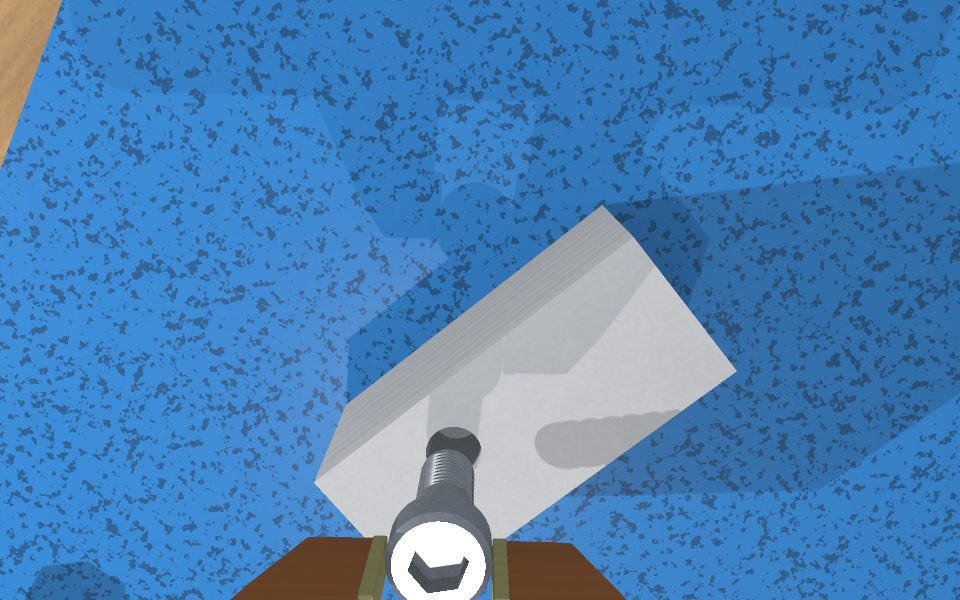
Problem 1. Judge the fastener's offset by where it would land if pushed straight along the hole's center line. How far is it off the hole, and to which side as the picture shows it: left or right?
0.7 mm to the left
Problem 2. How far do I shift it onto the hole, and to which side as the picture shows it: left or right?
0.7 mm to the right
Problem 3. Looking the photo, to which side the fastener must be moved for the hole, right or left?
Right
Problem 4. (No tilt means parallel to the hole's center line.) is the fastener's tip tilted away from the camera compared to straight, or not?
yes
